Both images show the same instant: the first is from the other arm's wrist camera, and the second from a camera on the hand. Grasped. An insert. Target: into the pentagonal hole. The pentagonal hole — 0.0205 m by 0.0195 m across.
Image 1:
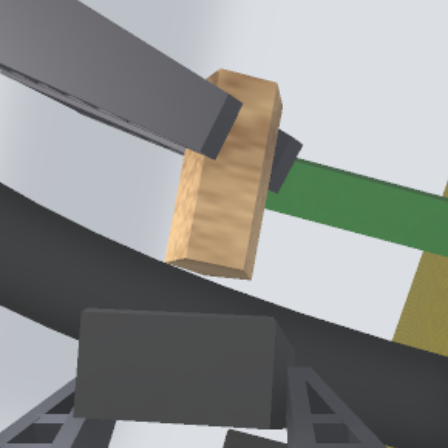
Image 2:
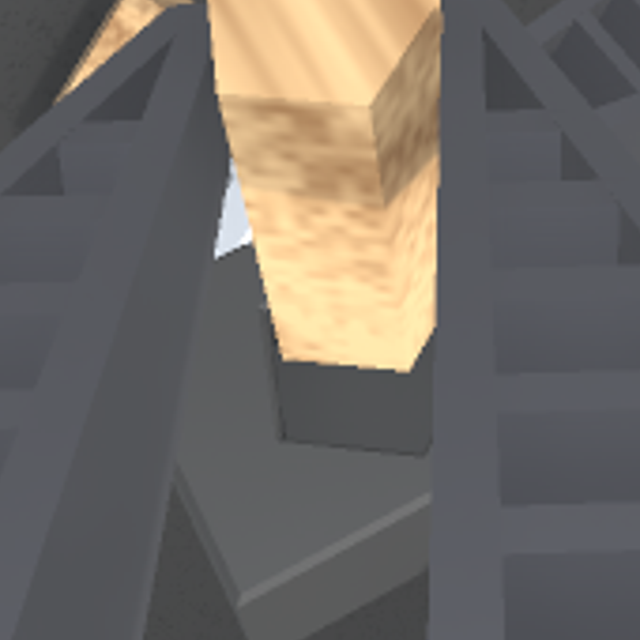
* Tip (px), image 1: (210, 269)
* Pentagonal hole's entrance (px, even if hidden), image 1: (204, 332)
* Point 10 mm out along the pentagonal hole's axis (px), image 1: (208, 281)
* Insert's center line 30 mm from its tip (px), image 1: (237, 118)
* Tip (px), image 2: (361, 289)
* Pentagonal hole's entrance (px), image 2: (367, 353)
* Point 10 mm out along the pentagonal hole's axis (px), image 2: (360, 305)
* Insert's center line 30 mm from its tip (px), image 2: (323, 69)
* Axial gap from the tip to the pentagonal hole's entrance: 12 mm
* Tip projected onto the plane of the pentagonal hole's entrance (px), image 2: (369, 349)
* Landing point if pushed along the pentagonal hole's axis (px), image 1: (205, 332)
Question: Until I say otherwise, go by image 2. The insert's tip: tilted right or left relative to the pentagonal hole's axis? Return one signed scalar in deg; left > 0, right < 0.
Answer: -1.2
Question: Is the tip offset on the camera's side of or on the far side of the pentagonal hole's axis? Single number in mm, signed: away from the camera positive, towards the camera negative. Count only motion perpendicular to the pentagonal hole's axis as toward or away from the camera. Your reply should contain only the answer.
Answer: 0
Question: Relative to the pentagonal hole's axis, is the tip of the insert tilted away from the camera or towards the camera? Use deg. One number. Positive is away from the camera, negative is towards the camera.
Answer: -6.8
